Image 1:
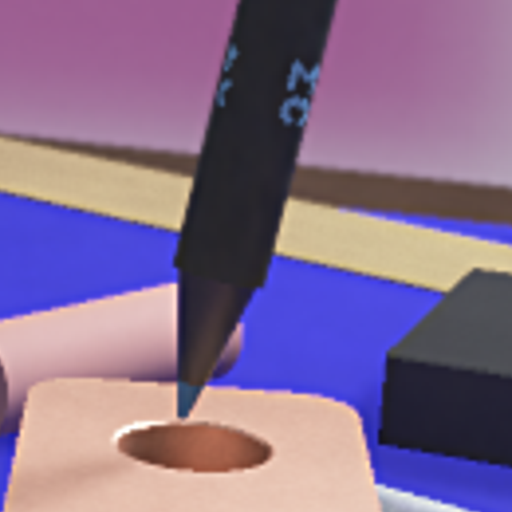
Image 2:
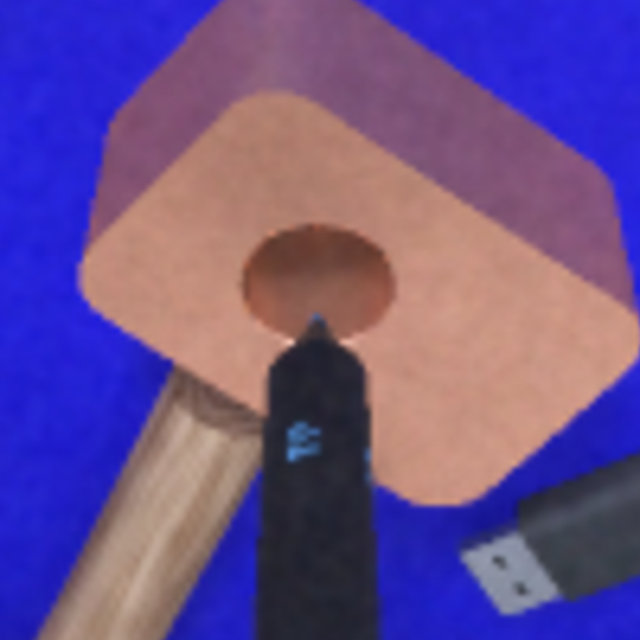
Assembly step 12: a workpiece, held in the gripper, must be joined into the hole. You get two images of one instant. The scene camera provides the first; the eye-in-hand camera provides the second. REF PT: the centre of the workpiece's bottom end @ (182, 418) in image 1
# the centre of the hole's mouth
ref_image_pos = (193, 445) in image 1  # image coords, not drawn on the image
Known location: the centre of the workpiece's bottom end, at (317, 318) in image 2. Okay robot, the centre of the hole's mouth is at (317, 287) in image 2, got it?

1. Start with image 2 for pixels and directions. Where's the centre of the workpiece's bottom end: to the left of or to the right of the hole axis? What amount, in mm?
0.0 mm
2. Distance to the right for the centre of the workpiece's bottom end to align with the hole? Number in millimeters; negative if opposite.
0.0
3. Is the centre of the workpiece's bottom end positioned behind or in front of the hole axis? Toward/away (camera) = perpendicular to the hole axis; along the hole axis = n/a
Behind
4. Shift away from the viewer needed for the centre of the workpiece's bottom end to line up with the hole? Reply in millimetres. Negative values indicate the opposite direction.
-1.7
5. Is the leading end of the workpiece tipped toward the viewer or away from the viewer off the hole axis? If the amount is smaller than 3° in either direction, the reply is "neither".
Away
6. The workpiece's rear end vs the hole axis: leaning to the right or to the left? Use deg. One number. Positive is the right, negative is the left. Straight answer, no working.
1
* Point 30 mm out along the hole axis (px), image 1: (213, 160)
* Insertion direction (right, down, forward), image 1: [-0.06, 0.98, 0.17]
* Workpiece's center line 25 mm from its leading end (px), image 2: (317, 431)
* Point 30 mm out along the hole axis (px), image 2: (312, 477)
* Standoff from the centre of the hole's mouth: 3.1 mm
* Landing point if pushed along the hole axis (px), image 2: (317, 300)
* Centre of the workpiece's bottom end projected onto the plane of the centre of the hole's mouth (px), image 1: (180, 447)
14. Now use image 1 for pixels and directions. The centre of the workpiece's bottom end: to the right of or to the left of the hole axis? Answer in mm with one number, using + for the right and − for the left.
-1.3
